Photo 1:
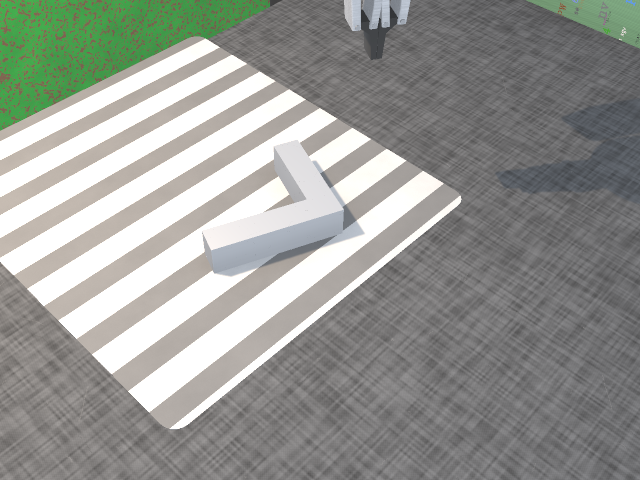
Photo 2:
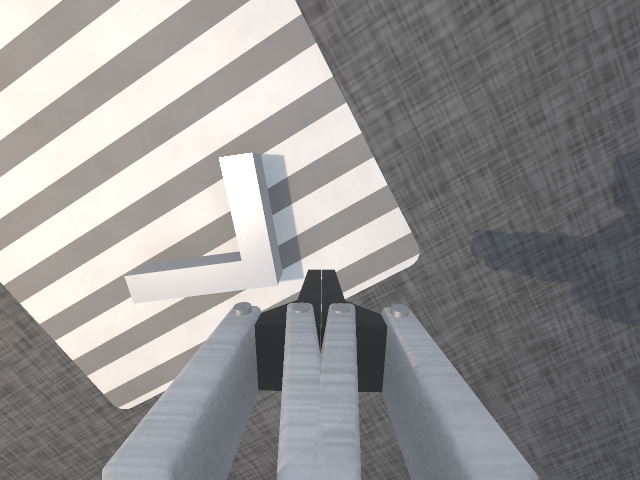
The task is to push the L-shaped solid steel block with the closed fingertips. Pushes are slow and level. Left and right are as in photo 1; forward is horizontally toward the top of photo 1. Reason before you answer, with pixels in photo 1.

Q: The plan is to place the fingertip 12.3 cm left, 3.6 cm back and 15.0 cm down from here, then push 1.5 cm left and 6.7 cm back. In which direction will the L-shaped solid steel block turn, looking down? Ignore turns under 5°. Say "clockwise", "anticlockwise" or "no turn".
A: Center of mass: (285, 210)
Path: (241, 201) to (220, 251)
Looking along the push, its line passes 4.6 cm right of the center of mass.
Pushing on the right turns it counterclockwise.
Answer: anticlockwise
